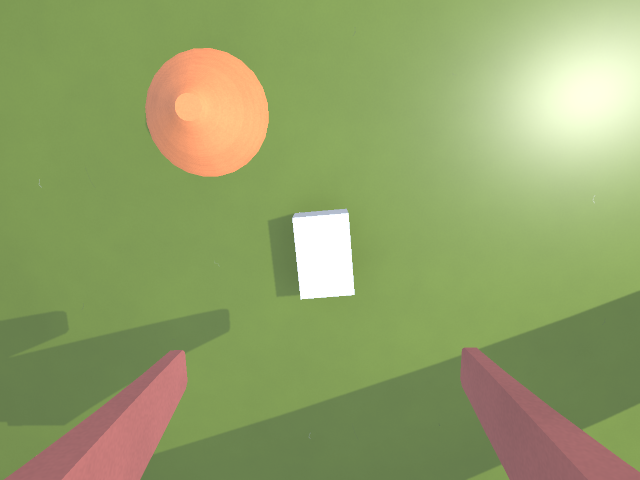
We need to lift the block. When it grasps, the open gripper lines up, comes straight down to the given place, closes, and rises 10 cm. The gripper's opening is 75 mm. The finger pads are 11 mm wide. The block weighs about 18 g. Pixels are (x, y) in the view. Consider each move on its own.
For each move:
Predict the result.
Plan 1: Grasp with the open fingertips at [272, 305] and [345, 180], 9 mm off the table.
It slips out as the fingers close.
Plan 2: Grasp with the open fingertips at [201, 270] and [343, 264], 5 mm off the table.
A finger hits the block on the way in.
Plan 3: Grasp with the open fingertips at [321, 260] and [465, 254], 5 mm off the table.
A finger hits the block on the way in.
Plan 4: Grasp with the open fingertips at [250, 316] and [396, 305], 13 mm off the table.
The fingers miss it, and close on air.
